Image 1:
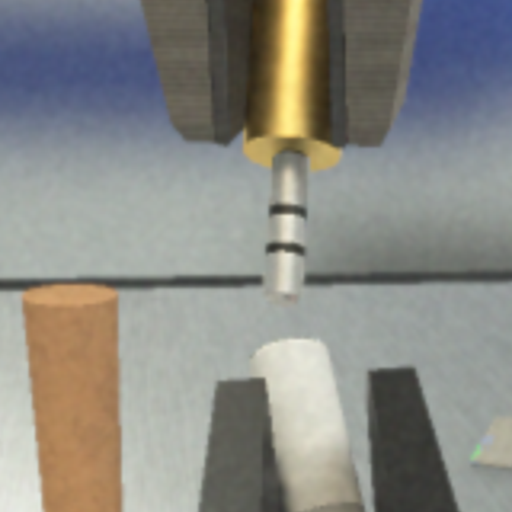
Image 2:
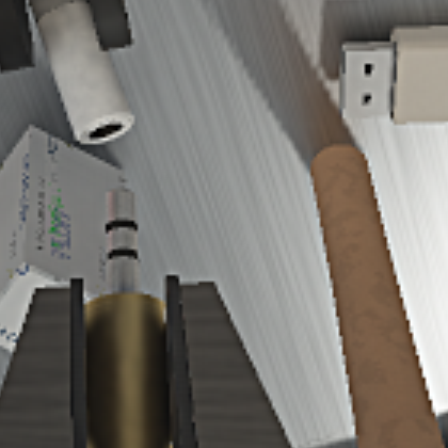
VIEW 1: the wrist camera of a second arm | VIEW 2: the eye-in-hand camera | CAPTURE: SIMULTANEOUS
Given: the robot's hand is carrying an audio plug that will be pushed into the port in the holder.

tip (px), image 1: [282, 302]
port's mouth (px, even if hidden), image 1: [286, 353]
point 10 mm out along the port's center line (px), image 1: [263, 250]
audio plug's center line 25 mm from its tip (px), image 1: [298, 40]
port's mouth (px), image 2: [105, 130]
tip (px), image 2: [120, 192]
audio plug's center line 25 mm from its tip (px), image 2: [128, 403]
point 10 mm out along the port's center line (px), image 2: [134, 210]
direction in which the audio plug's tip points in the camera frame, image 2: [-0.03, -0.88, 0.47]
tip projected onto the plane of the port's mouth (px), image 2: [102, 142]
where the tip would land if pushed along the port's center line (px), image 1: [297, 367]

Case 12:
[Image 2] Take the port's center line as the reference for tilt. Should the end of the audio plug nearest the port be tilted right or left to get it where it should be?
left

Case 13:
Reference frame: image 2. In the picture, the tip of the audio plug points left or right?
right

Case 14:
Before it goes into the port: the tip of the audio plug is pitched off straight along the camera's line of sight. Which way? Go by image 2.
Away from the lens

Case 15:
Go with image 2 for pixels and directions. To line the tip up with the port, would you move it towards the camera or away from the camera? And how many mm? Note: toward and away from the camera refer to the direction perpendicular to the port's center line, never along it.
towards, 3.6 mm

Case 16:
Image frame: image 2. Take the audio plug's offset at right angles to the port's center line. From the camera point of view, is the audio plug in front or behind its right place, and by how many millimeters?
Behind, 3.6 mm

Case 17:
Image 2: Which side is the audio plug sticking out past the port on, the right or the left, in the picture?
left

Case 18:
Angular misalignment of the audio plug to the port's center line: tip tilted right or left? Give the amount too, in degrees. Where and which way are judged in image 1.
left, 16 degrees

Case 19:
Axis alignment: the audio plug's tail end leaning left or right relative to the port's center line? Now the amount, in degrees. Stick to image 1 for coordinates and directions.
right, 16 degrees
